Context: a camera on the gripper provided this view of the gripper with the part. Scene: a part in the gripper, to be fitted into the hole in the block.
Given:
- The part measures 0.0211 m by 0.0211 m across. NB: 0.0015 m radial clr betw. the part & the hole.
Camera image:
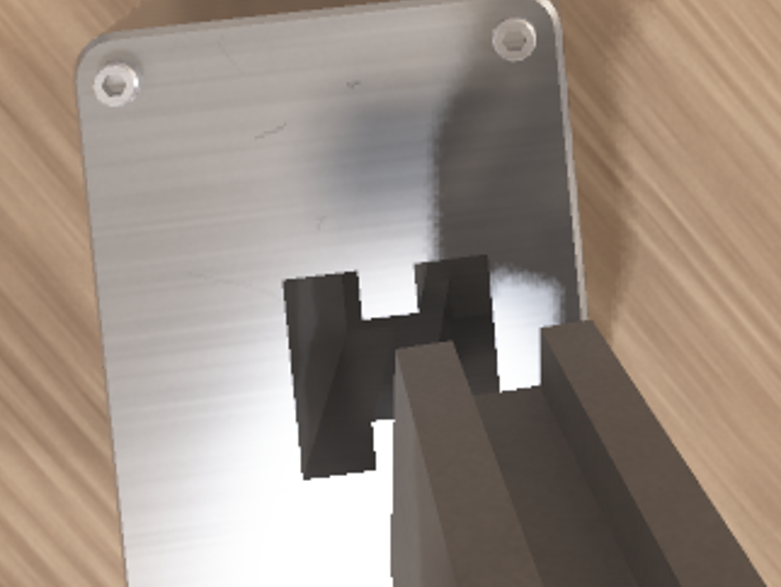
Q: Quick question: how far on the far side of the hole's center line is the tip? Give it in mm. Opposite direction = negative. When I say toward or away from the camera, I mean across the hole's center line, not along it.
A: -3.1
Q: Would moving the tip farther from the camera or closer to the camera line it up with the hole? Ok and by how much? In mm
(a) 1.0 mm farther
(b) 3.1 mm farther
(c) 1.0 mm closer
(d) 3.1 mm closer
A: b
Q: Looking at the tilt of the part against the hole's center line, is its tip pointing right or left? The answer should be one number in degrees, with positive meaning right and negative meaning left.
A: -14
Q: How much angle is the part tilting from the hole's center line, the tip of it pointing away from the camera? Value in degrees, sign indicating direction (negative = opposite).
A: 8
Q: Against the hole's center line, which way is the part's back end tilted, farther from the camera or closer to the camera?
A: Closer
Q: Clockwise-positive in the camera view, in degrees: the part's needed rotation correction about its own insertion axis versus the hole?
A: -7°
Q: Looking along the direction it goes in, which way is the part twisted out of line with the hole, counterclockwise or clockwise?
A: It's twisted 7° clockwise out of line.
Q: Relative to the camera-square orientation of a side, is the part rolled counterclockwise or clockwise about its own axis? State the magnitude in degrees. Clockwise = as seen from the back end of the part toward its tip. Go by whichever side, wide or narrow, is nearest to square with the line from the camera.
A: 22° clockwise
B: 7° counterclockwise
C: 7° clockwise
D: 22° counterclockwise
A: A
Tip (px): [494, 439]
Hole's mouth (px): [395, 367]
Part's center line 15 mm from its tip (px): [530, 532]
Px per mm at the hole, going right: 8.5
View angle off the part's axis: 32°
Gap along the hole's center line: 15.0 mm
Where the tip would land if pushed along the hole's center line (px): [500, 350]
